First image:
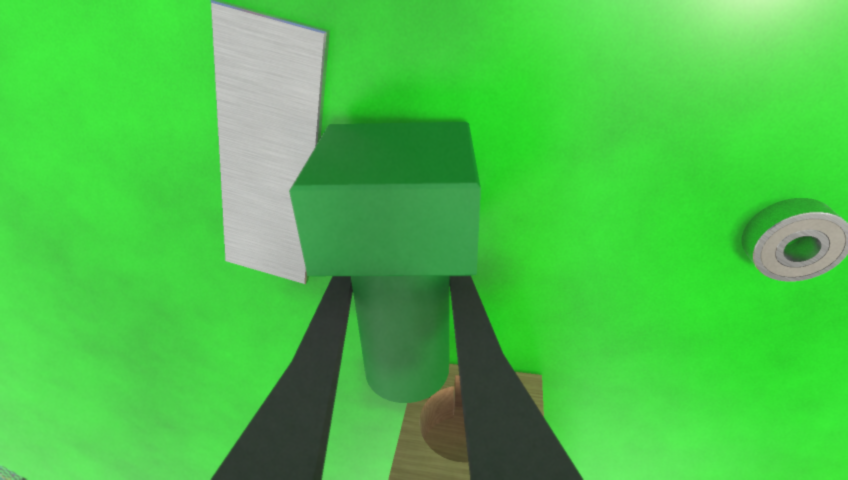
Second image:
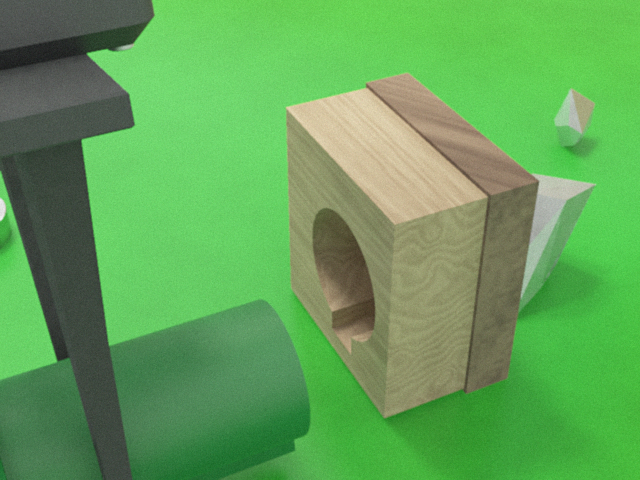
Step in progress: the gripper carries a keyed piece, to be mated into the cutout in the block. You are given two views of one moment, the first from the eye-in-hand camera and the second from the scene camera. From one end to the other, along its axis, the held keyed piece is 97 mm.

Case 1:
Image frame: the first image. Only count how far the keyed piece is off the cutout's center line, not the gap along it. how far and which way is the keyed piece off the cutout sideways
23.3 mm left
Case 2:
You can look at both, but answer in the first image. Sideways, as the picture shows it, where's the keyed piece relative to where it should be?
Too far left
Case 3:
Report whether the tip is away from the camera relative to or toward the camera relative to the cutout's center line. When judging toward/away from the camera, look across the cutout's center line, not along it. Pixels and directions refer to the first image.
away
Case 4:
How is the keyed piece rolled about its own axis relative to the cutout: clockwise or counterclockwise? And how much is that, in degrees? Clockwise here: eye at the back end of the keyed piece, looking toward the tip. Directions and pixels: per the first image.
counterclockwise, 8.9 degrees
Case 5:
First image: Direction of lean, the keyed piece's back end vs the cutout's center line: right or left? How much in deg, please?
0.0 degrees
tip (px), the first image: [407, 367]
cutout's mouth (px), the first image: [462, 421]
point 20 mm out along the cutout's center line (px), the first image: [463, 391]
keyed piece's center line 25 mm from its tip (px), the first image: [404, 323]
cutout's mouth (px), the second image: [342, 275]
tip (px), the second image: [279, 367]
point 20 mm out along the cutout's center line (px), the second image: [275, 295]
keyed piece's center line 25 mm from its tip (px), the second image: [183, 400]
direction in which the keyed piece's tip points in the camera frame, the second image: [0.90, -0.26, 0.35]
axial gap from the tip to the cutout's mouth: 29.3 mm
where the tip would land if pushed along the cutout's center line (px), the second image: [384, 332]
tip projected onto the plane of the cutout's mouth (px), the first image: [410, 410]
